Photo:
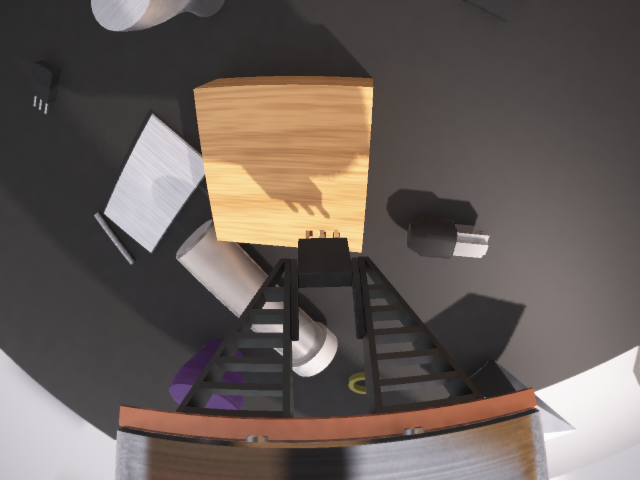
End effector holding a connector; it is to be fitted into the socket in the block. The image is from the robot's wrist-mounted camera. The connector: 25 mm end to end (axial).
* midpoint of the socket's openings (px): (322, 234)
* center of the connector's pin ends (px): (321, 231)
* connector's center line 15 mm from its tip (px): (323, 258)
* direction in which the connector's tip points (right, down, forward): [-0.04, -0.58, 0.81]
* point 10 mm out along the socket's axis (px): (318, 250)
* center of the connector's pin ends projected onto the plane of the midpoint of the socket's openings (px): (323, 224)
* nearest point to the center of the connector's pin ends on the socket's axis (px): (320, 241)
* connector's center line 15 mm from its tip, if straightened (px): (315, 257)
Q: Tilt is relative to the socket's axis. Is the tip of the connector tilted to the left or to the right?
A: The tip is tilted to the left.
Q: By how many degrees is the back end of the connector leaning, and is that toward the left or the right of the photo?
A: 10°, toward the right.
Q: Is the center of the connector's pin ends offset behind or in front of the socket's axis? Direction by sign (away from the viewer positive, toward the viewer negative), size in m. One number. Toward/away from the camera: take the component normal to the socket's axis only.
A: -0.004
